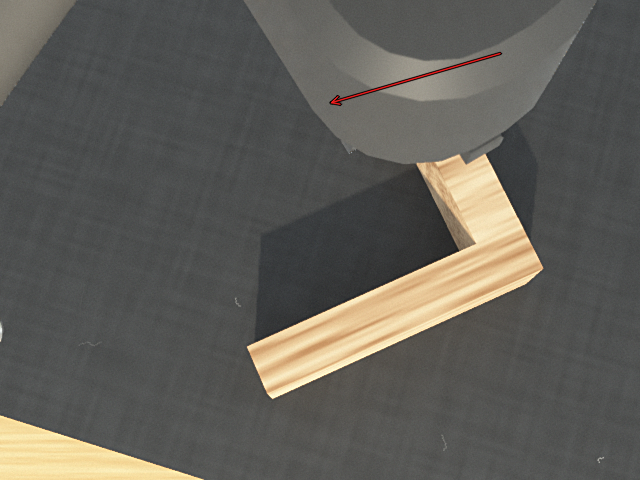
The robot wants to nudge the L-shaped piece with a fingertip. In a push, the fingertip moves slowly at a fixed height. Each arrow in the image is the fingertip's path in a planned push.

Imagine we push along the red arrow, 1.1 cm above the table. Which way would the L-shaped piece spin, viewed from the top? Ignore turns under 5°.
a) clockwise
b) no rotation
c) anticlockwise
c
